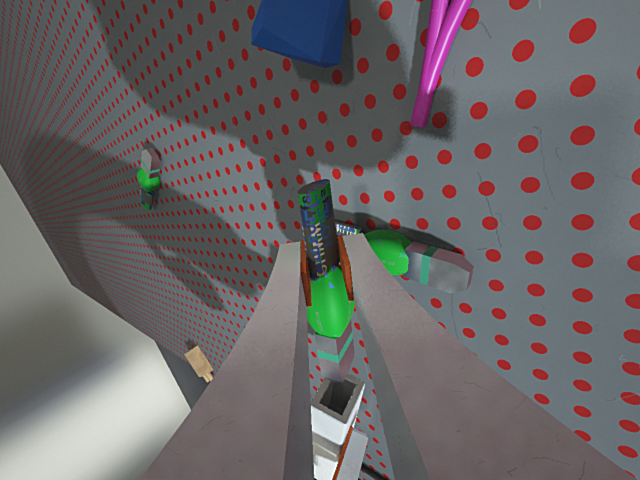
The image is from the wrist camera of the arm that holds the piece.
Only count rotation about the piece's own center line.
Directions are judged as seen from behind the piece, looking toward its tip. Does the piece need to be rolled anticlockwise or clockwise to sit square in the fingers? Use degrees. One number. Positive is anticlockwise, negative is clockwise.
+30
